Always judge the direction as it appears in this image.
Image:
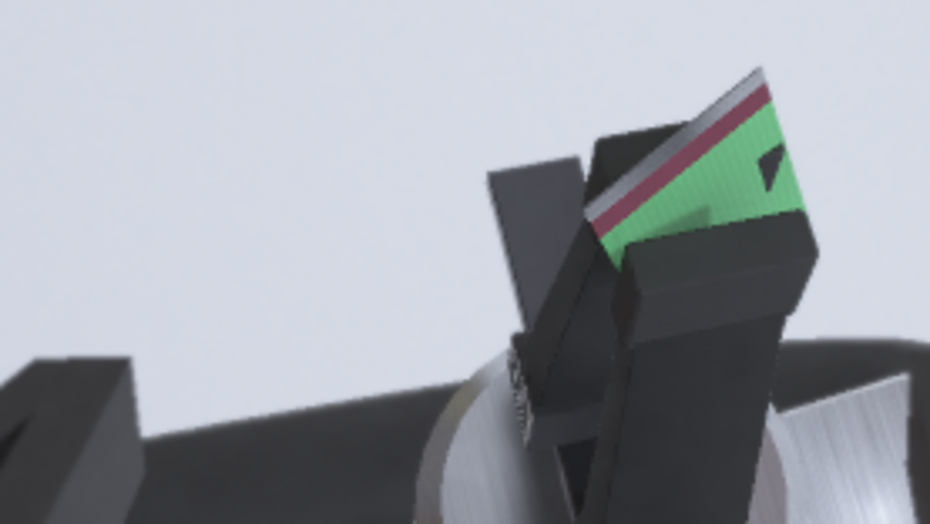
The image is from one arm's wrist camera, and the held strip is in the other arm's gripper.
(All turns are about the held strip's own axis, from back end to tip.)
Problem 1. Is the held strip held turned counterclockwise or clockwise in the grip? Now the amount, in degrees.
23° counterclockwise
